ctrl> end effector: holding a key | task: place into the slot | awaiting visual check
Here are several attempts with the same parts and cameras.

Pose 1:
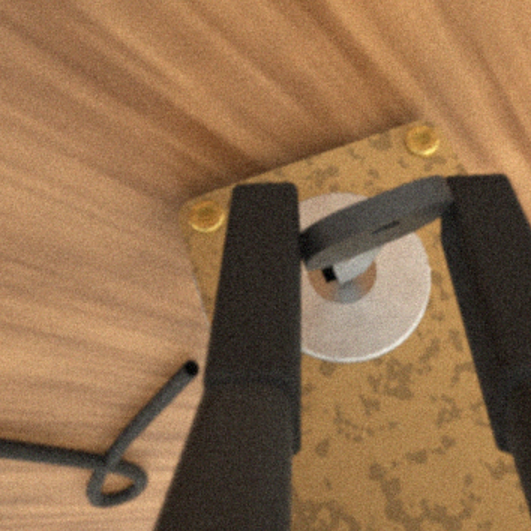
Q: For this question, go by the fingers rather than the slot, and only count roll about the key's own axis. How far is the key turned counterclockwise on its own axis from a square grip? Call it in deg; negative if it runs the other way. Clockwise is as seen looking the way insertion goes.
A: 20
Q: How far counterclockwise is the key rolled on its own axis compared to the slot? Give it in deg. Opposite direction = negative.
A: 1
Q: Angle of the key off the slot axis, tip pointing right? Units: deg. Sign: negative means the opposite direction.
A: -5
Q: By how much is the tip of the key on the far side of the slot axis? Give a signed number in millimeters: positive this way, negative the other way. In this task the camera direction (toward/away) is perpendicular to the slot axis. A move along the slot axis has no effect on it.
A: -1.8
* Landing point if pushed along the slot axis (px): (342, 279)

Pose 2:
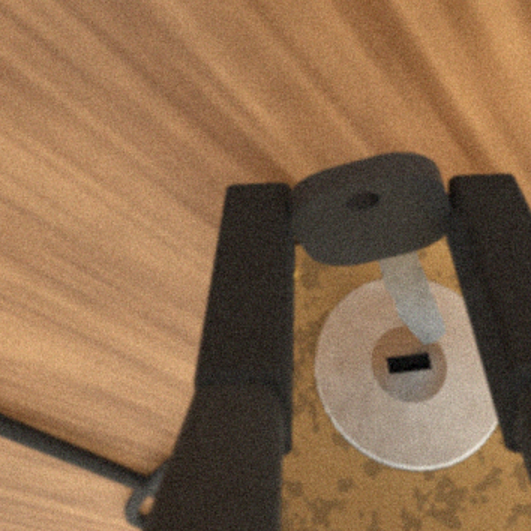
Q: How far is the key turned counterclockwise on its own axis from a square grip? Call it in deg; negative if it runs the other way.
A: 6
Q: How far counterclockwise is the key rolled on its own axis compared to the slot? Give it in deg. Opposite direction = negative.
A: 1
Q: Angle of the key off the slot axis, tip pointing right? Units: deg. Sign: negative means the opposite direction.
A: 12
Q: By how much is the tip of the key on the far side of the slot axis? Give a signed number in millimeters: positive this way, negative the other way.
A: 3.7
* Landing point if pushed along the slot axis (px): (426, 345)

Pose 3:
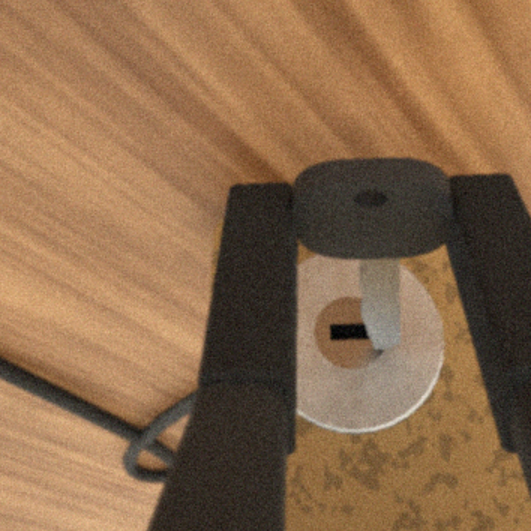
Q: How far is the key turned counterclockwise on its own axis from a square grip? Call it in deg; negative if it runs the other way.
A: -2
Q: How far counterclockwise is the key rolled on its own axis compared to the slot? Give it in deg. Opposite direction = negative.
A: -2
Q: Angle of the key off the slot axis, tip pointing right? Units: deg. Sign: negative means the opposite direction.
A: 1
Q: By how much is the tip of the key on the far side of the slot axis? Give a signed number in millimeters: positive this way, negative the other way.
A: -2.6
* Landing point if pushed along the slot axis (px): (380, 347)

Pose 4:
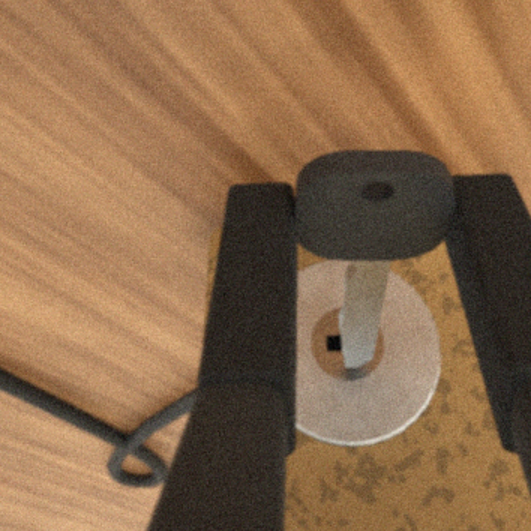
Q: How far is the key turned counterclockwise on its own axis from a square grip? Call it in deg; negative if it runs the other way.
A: 0
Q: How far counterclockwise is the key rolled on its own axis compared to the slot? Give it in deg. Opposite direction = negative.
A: 0
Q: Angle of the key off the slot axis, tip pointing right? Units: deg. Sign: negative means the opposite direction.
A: -4
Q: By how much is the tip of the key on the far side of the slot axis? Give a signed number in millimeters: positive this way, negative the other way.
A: -4.0
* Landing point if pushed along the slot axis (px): (350, 366)

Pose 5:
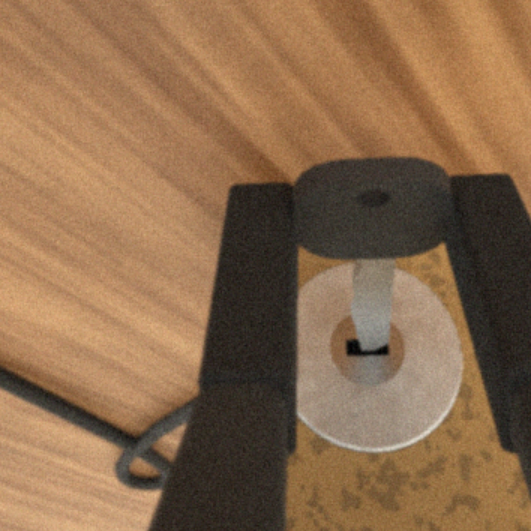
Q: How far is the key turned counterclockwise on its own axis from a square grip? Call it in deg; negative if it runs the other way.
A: 0
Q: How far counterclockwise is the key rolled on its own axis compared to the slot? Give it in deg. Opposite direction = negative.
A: 0
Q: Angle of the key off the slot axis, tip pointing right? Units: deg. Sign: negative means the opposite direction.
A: 0
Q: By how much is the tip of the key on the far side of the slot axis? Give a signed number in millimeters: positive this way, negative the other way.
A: 0.0
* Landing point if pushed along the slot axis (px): (367, 347)

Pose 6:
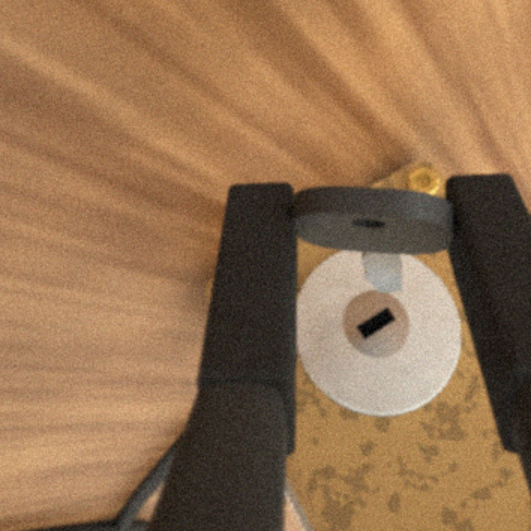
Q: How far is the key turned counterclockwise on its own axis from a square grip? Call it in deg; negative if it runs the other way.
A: -7
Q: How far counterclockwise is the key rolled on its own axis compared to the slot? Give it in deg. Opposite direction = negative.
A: -37
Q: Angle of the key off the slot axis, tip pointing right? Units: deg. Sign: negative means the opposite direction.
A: 4
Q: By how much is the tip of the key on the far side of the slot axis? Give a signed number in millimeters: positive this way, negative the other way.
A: 2.0
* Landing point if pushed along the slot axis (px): (377, 312)

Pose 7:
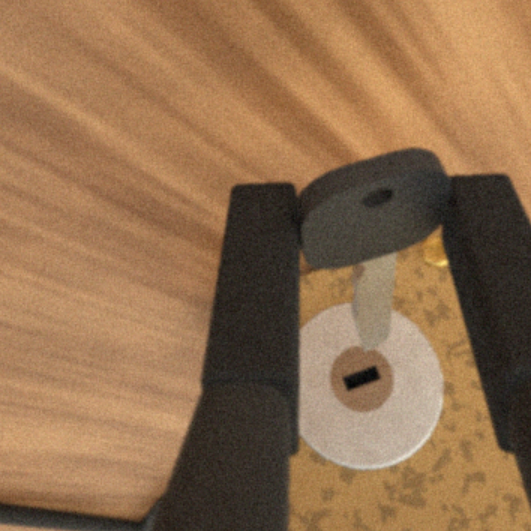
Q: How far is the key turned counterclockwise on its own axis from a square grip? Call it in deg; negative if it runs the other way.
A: 16
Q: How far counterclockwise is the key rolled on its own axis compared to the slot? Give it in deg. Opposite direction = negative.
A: -2
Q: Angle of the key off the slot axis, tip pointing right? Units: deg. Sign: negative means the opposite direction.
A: -1
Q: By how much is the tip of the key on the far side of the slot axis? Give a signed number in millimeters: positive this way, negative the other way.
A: -3.1
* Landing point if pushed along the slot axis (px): (368, 394)

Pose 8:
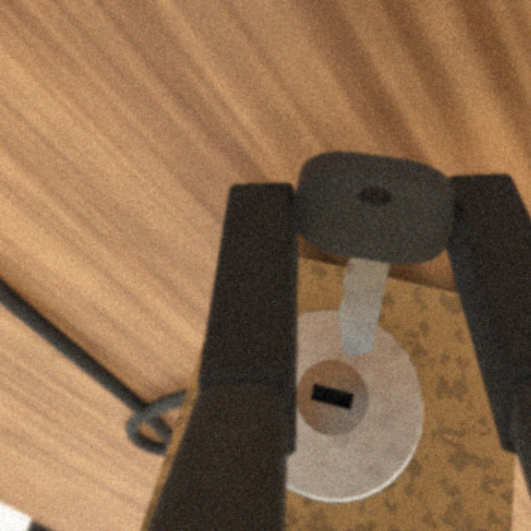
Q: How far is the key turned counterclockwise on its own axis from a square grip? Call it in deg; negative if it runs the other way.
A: -10
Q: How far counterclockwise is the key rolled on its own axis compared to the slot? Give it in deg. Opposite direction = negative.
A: 5
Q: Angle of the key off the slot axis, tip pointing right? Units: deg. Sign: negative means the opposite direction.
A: -3
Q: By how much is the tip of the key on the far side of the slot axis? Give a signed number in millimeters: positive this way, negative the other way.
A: 4.4
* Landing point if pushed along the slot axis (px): (349, 371)
